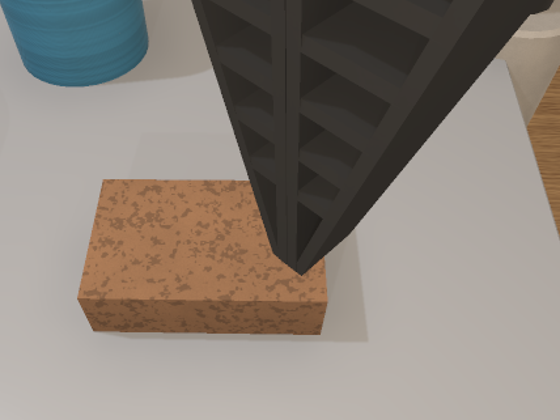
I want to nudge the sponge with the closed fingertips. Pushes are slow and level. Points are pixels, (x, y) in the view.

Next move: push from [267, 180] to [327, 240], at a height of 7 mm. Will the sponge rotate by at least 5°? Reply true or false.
true
